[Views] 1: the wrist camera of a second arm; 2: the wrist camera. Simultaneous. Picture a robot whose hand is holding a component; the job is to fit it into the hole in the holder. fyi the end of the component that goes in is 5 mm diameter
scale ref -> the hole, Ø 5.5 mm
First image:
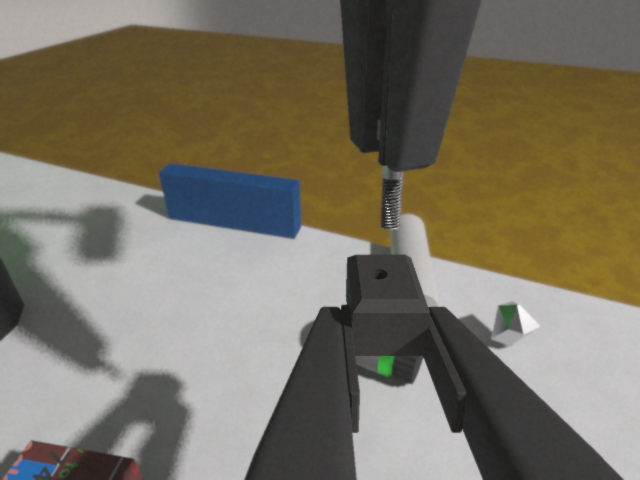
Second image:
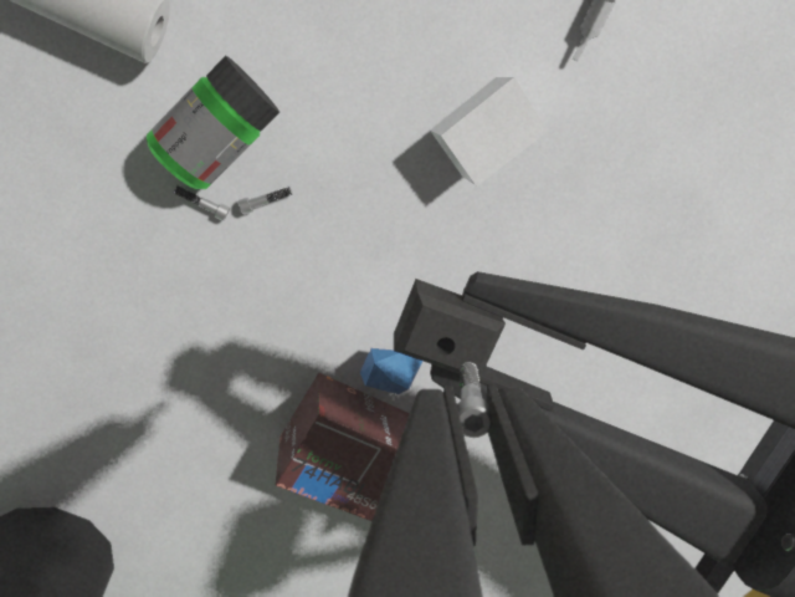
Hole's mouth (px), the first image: (377, 273)
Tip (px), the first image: (390, 226)
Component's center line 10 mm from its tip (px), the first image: (391, 187)
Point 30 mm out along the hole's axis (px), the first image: (385, 168)
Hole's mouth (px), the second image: (445, 346)
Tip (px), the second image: (468, 370)
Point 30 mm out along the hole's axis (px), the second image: (457, 396)
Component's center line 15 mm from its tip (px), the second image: (471, 397)
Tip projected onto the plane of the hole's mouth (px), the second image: (460, 345)
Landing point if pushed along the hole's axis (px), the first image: (385, 281)

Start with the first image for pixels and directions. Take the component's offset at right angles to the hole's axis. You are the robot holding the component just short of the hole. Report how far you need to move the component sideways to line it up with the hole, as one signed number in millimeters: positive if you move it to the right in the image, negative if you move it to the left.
-2 mm

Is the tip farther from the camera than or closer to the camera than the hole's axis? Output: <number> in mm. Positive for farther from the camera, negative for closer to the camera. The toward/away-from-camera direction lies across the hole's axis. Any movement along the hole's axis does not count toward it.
-4

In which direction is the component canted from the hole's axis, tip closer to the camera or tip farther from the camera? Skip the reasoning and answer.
Closer
